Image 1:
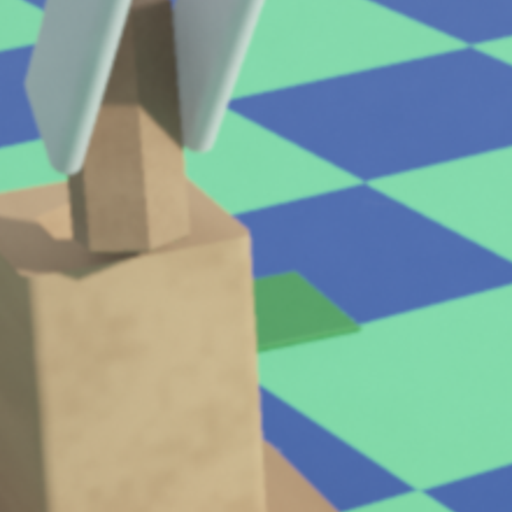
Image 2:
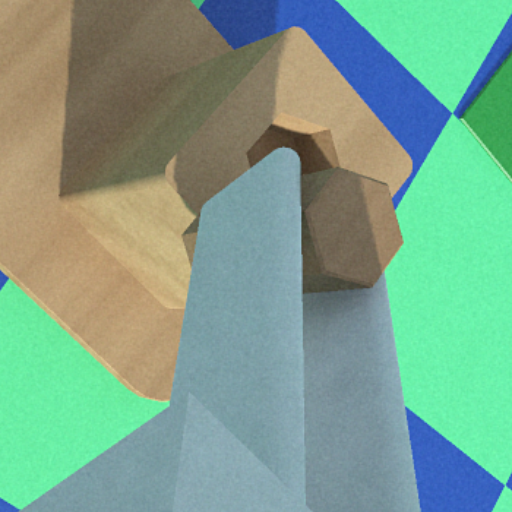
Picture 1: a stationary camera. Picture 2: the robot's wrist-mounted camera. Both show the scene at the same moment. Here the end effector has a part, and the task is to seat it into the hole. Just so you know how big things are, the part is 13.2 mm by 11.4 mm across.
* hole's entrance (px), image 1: [100, 217]
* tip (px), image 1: [131, 239]
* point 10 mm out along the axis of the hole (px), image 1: [94, 135]
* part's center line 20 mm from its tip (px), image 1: [116, 61]
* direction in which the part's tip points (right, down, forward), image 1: [0.06, 0.98, 0.20]
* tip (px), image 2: [226, 248]
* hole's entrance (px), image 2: [296, 169]
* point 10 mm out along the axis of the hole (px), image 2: [337, 161]
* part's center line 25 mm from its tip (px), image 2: [346, 229]
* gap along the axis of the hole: 2.8 mm
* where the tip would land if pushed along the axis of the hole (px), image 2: [216, 249]
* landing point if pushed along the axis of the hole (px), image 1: [133, 263]
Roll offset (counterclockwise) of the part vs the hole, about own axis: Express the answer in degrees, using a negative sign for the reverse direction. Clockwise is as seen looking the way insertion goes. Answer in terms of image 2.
0
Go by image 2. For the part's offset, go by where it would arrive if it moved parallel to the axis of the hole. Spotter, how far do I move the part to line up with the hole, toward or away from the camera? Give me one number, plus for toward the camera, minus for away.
-13.2 mm
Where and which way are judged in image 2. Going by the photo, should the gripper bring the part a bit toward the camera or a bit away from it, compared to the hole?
A bit away from the camera, 13.2 mm.
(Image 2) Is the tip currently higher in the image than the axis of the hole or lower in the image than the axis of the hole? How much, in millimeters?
lower, 8.8 mm
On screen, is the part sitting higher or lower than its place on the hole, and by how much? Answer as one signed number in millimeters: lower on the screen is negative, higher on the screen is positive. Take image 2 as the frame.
-8.8 mm
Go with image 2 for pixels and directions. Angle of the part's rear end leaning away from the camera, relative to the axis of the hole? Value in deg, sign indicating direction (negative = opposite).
4
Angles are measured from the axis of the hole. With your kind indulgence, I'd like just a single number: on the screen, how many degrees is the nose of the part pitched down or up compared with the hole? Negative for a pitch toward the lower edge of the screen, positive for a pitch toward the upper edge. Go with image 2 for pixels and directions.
-2°
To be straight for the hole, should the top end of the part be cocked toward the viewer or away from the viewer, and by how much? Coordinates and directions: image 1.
Toward the viewer, 5°
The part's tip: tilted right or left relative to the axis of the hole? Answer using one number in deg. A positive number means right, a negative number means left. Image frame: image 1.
1
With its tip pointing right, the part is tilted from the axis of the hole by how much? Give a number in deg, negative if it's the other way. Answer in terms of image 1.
1
